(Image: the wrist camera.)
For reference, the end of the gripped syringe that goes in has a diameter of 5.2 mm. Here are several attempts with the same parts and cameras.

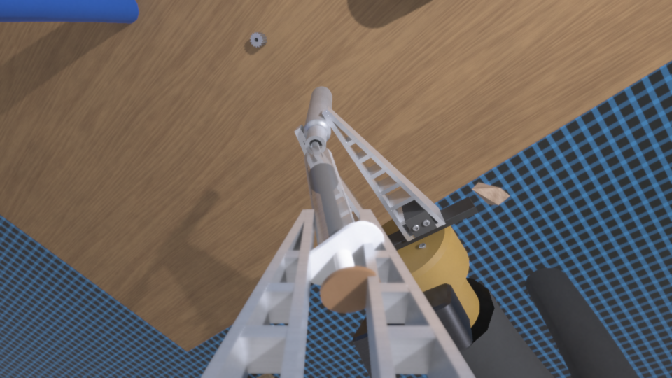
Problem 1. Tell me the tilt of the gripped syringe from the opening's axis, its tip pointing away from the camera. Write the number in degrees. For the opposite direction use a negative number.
2
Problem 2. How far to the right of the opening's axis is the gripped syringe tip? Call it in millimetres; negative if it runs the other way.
-0.3

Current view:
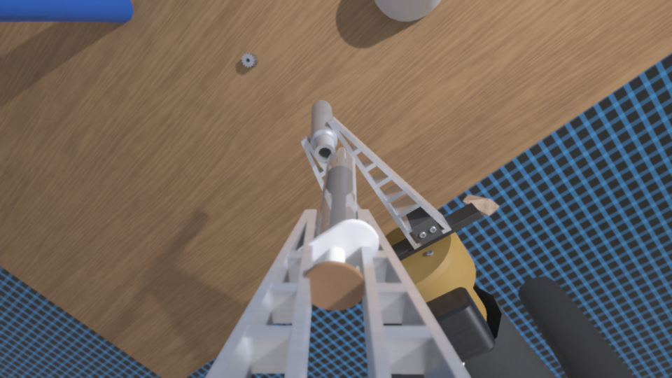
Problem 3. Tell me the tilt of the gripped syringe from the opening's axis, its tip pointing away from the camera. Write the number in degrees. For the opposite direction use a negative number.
1
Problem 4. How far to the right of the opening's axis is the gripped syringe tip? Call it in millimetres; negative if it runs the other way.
10.1
